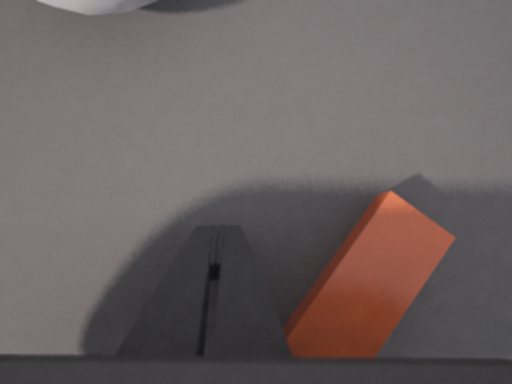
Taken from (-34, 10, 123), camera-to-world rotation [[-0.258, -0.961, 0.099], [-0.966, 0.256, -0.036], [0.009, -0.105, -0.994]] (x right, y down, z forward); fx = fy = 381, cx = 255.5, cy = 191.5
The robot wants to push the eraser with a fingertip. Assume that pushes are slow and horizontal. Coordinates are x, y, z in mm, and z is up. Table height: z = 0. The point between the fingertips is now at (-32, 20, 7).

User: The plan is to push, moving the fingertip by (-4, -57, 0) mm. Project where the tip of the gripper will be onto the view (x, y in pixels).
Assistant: (401, 199)

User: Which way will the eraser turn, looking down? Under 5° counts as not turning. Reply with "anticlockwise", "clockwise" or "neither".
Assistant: clockwise
